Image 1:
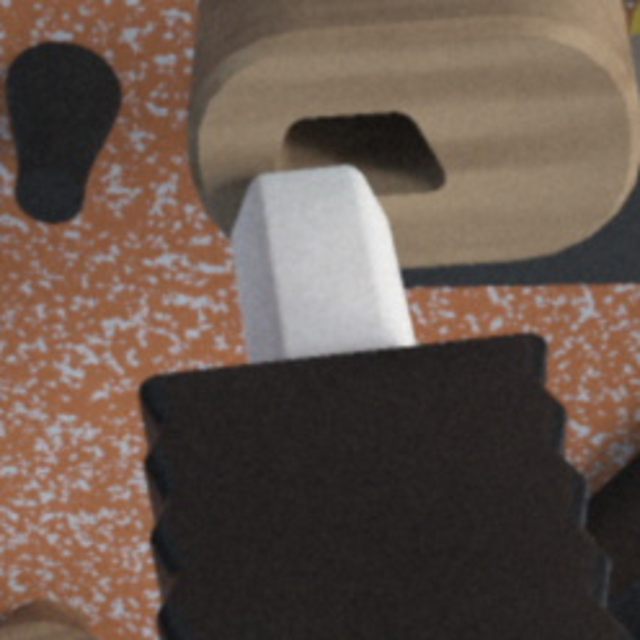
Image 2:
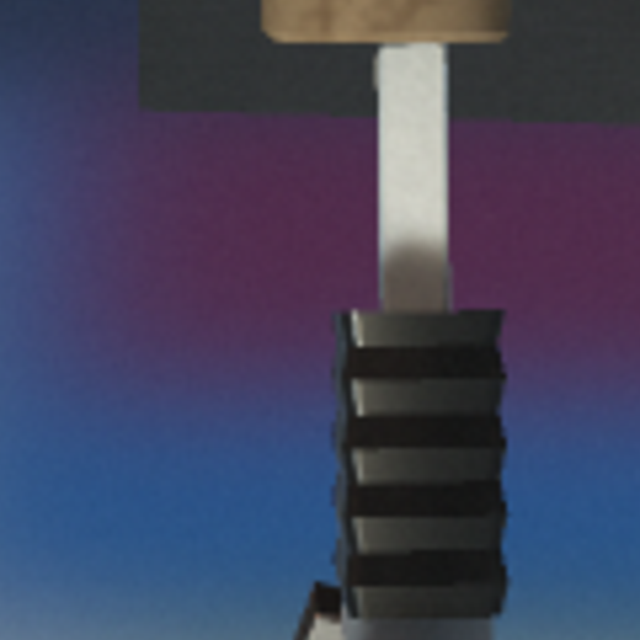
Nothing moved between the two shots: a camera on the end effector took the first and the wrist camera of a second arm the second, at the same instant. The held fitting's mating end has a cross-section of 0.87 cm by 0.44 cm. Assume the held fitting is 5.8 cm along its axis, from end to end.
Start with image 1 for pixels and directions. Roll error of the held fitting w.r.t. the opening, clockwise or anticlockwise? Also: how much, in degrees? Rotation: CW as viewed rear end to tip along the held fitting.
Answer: Clockwise, 3 deg
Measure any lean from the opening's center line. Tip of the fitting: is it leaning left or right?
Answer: Left.
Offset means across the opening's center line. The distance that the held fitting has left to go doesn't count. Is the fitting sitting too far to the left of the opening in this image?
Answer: Yes
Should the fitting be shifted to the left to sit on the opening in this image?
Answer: No
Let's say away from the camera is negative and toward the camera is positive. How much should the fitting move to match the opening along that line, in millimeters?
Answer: +2 mm
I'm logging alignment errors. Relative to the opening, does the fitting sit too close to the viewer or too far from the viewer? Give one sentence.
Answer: It sits too far from the viewer.
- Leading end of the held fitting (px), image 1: (306,200)
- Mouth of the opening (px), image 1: (354,156)
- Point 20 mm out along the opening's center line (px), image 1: (354,416)
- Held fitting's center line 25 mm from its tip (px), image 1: (368,541)
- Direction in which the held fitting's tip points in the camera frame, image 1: [-0.17, -0.76, 0.63]
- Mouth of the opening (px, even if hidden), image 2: (379,39)
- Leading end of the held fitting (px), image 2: (410,49)
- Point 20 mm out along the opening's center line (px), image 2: (377,329)
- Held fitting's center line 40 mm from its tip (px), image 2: (417,626)
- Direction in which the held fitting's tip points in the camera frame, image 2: [-0.01, -1.00, 0.02]
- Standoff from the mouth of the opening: 1 mm
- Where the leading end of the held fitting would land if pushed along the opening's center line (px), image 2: (410,39)
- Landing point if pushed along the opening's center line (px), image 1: (307,192)
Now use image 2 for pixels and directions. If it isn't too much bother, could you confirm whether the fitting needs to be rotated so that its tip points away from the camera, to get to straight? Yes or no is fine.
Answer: No
